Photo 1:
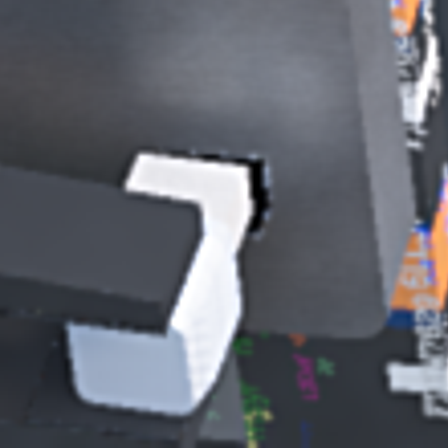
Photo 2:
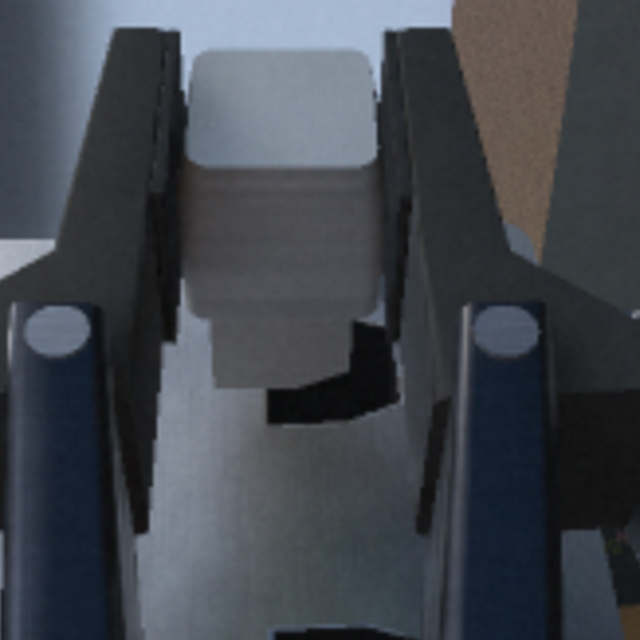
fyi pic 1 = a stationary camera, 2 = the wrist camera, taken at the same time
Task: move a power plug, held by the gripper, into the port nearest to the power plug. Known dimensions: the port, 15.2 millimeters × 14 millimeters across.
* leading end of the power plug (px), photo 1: [197, 196]
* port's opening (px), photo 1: [215, 194]
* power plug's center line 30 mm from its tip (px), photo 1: [134, 354]
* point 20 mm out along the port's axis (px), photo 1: [181, 293]
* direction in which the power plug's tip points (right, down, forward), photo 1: [0.26, -0.55, 0.79]
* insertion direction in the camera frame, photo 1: [0.21, -0.52, 0.82]
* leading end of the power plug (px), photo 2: [281, 333]
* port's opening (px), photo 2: [330, 368]
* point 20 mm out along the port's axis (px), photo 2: [327, 234]
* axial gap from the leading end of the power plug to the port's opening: 6.4 mm
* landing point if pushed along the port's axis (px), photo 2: [284, 373]
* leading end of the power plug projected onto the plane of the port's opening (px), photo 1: [208, 165]
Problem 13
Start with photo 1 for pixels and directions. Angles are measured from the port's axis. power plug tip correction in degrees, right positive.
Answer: -2
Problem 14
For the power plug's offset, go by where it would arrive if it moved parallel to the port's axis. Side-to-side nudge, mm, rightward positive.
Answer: 2.1 mm
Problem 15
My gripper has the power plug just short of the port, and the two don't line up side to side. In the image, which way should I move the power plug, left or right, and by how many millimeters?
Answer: Right, 2.1 mm
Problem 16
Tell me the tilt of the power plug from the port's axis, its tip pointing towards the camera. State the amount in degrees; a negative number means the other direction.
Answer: +3
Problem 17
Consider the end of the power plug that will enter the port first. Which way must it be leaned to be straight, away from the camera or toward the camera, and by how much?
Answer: Away from the camera, 3°
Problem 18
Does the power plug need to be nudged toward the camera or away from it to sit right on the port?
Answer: Away from it
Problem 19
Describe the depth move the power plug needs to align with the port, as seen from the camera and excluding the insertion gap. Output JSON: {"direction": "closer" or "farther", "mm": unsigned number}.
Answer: {"direction": "farther", "mm": 4.6}
